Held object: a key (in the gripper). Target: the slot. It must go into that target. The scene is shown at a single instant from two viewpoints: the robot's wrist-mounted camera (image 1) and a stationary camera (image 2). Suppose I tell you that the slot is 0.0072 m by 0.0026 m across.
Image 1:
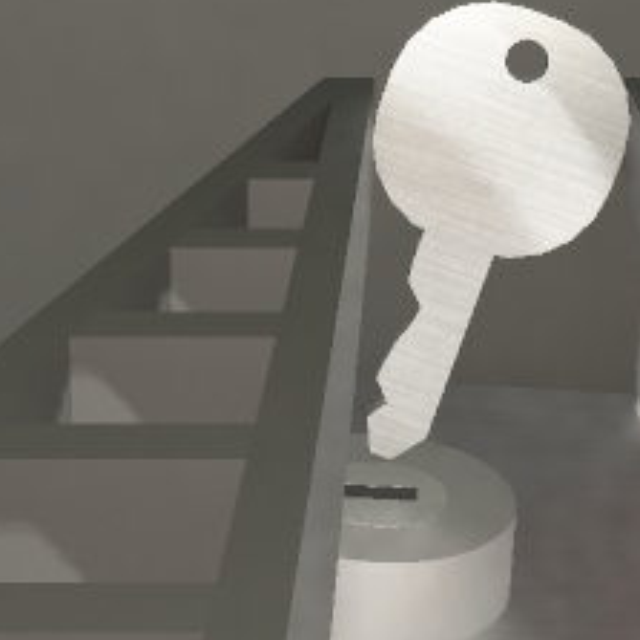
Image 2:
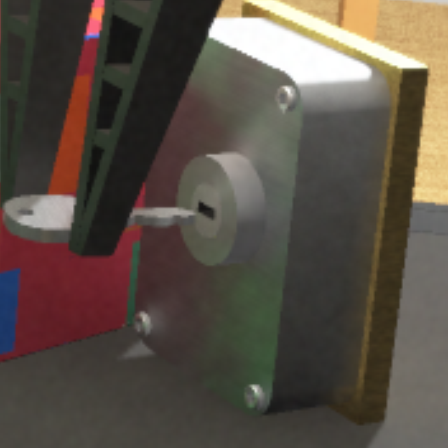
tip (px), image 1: (380, 450)
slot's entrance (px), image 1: (378, 492)
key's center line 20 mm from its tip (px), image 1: (454, 250)
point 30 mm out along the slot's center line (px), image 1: (402, 172)
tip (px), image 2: (193, 217)
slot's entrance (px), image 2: (206, 210)
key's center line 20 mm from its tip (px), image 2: (108, 218)
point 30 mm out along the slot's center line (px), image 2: (92, 221)
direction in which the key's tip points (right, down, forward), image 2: [0.94, -0.02, 0.34]
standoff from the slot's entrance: 3.4 mm
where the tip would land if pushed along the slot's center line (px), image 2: (206, 216)
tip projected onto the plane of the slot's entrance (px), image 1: (377, 486)

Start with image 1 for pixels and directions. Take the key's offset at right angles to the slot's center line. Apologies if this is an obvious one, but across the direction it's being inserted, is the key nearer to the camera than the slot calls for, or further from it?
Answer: further

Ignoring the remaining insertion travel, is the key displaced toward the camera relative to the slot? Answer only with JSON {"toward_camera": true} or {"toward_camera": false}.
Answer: {"toward_camera": false}

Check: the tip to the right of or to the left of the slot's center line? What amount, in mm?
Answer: left, 0.1 mm

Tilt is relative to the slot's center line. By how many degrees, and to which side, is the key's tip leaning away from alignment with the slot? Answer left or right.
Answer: 16 degrees, left

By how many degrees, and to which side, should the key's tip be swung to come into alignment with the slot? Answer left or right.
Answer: 16 degrees, right

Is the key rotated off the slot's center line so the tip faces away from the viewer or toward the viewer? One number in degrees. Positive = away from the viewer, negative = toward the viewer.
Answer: -1
